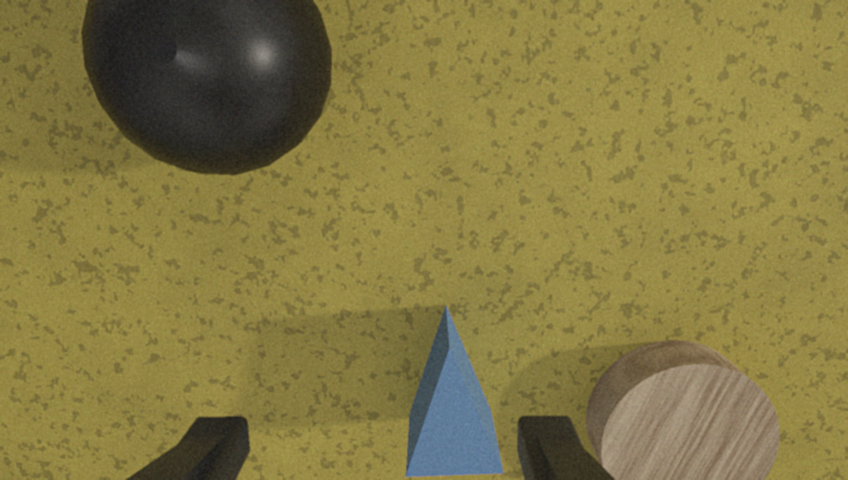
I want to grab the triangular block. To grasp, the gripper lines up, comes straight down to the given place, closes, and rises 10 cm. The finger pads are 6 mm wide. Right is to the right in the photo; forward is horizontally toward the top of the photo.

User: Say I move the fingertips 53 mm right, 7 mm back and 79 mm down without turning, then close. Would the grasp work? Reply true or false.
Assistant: false

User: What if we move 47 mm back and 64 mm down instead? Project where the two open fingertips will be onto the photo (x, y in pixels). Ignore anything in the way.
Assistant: [316, 451] and [483, 451]

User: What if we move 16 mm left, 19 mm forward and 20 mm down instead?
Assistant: [204, 318] and [441, 317]

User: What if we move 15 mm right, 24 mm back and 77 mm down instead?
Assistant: [364, 371] and [525, 371]
